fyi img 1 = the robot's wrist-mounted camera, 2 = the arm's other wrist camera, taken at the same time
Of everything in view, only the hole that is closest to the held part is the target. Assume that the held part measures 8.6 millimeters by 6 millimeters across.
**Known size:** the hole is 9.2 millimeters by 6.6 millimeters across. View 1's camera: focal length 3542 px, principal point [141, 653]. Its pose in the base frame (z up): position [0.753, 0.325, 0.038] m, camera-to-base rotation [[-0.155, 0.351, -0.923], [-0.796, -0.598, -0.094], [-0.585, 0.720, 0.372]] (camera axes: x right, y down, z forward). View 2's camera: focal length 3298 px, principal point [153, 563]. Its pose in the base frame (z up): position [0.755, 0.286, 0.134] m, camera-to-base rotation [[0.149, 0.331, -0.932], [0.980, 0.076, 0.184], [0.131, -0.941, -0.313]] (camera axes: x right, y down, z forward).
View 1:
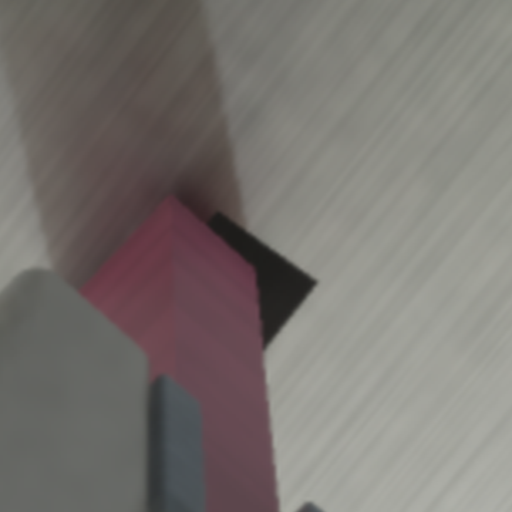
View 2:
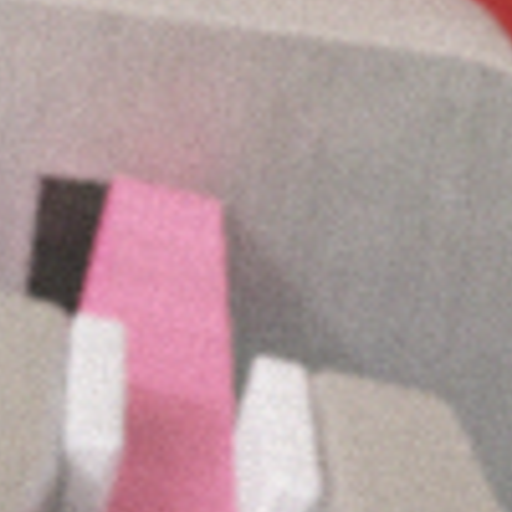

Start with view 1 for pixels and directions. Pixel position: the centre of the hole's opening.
[216, 313]

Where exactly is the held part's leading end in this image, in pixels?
[156, 289]

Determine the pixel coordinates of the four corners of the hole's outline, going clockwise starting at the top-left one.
[217, 209], [319, 282], [214, 413], [113, 343]

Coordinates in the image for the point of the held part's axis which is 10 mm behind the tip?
[157, 346]

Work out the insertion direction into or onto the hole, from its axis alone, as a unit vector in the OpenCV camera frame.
[0.04, -0.43, 0.90]

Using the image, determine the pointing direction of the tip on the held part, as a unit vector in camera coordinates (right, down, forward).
[0.00, -0.38, 0.92]

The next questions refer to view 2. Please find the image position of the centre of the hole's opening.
[87, 260]

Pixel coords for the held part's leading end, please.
[148, 258]

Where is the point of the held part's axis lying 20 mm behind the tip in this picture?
[147, 375]

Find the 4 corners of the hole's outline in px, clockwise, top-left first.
[39, 173], [156, 188], [135, 346], [20, 331]

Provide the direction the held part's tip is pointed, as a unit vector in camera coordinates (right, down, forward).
[0.00, -0.38, 0.92]

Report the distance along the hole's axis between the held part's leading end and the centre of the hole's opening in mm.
0 mm

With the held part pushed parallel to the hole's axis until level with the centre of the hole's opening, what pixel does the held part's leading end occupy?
[148, 256]

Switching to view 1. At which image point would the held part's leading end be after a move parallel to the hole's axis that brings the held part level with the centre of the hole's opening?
[157, 286]

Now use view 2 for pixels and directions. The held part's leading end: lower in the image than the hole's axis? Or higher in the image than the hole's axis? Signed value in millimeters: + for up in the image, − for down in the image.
0

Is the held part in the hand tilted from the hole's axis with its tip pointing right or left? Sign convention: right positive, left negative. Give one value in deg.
0.4

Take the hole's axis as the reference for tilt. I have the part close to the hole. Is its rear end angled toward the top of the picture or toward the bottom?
Bottom

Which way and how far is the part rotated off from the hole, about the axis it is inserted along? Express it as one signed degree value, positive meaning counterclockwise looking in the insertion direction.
-6.6°

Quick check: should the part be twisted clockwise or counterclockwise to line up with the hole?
counterclockwise
